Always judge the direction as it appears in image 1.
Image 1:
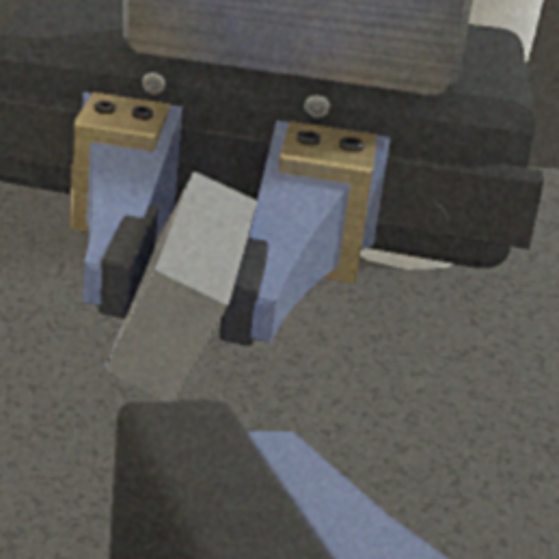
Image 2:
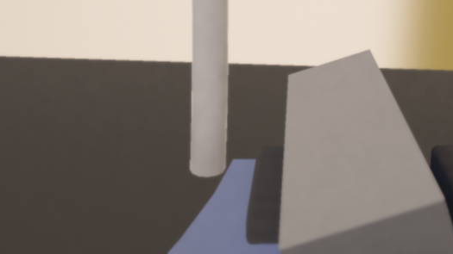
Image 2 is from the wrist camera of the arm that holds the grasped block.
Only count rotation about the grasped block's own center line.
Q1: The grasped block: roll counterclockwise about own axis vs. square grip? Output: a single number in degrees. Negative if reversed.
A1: -18
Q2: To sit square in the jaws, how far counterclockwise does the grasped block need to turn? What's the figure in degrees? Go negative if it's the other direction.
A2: 18
